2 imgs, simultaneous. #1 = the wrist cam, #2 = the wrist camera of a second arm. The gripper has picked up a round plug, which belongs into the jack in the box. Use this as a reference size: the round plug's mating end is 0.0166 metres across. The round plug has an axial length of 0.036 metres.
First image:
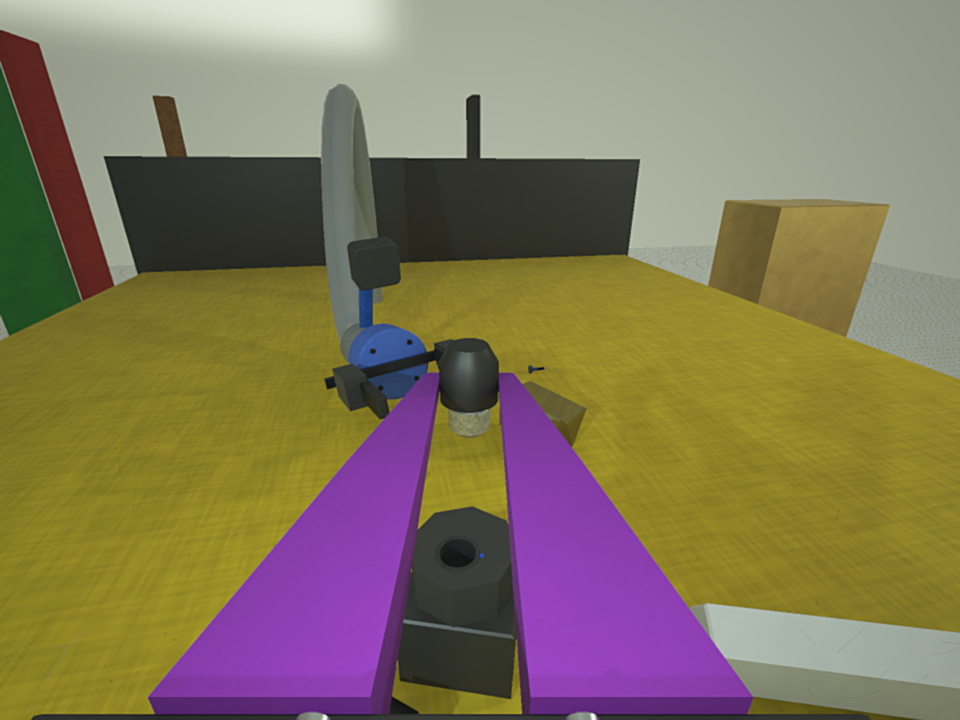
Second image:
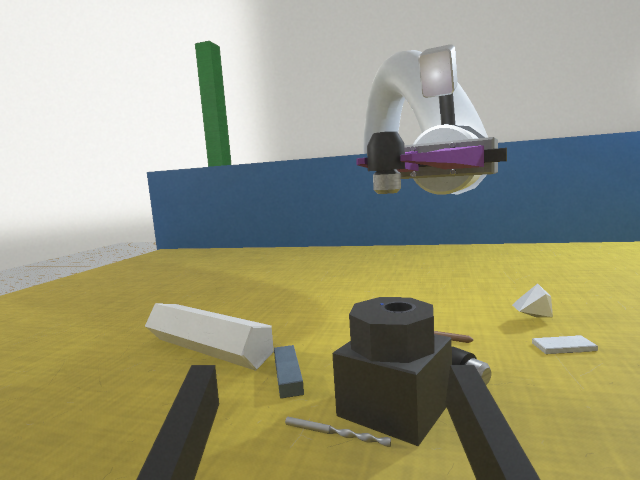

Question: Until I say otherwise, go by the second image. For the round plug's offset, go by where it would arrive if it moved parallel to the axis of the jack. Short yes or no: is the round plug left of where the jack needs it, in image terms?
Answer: Yes
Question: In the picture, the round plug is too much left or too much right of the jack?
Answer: Too much left
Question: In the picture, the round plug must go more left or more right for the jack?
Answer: More right
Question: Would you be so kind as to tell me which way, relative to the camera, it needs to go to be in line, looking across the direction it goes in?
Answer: Toward the camera
